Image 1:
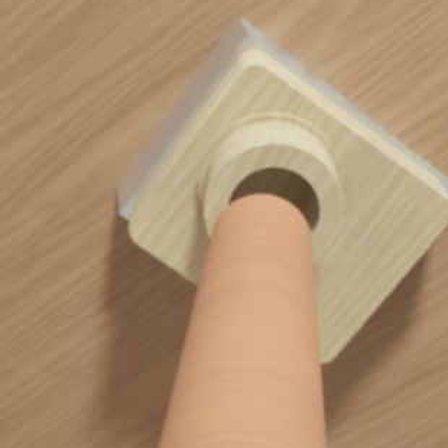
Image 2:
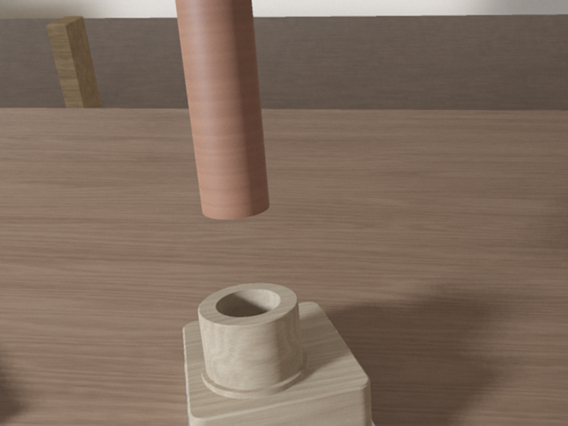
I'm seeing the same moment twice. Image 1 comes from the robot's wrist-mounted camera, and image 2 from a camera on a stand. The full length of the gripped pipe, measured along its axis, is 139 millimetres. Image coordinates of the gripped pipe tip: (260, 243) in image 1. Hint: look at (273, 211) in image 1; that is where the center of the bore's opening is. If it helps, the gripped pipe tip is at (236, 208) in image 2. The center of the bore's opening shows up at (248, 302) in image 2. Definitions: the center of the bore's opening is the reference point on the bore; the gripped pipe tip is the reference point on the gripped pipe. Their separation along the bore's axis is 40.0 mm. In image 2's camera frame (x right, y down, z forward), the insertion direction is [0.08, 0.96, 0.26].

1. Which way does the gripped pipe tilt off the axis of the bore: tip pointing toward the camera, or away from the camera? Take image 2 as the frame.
Away
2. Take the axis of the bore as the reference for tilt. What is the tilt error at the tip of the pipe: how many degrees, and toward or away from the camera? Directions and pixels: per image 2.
4° away from the camera
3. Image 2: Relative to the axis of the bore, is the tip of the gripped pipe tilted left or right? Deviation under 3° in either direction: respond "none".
none
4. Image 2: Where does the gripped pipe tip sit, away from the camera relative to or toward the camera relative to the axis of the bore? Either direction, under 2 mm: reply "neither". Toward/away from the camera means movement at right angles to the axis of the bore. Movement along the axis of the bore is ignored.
Toward
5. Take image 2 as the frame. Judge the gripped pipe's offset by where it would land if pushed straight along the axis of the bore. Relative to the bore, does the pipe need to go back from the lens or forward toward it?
Back from the lens, 7 mm.
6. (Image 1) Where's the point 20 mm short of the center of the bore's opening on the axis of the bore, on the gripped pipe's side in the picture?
(276, 235)
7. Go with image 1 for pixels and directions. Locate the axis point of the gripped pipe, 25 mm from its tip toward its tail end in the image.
(257, 277)
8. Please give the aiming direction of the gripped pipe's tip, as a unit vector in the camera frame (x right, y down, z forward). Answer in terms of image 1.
[0.10, -0.33, 0.94]
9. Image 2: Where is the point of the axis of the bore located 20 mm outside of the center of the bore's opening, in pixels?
(242, 254)
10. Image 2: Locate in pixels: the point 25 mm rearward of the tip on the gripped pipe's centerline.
(228, 139)
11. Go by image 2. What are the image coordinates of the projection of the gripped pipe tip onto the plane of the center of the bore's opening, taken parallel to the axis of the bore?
(247, 309)
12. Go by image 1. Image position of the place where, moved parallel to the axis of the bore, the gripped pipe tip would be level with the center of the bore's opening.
(257, 195)
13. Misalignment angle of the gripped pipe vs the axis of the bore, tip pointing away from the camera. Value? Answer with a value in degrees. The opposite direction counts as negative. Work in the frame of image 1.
3
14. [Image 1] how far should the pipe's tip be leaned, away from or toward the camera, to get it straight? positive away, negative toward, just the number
-3°
